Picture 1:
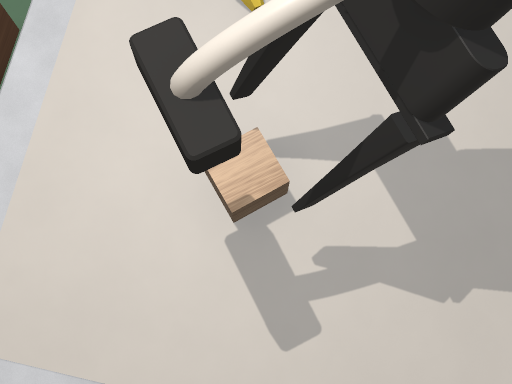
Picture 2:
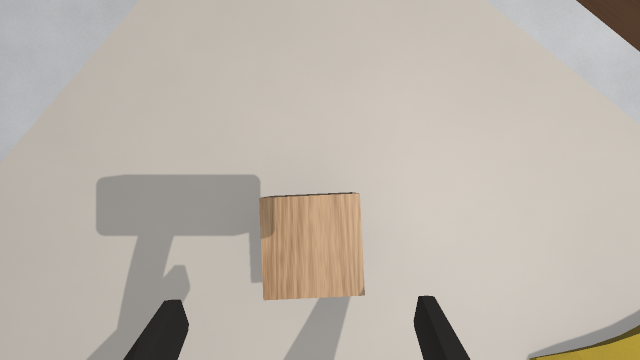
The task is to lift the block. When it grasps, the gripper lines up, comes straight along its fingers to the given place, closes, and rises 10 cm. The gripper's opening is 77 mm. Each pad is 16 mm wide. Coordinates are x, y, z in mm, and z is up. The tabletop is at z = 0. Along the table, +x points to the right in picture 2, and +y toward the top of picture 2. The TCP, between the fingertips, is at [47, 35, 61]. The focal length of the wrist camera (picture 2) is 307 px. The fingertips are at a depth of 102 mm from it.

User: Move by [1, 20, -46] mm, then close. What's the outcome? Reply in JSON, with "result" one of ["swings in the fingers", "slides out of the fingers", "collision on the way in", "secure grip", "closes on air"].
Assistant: {"result": "secure grip"}

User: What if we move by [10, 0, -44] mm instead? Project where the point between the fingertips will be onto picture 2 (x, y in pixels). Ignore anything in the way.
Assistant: [327, 273]

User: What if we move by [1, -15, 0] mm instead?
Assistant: [304, 355]

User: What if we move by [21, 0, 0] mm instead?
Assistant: [363, 310]

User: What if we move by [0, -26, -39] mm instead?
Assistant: [305, 335]

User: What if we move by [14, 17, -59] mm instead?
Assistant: [334, 232]

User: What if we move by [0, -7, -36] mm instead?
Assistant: [305, 293]

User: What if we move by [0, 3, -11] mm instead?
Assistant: [302, 290]
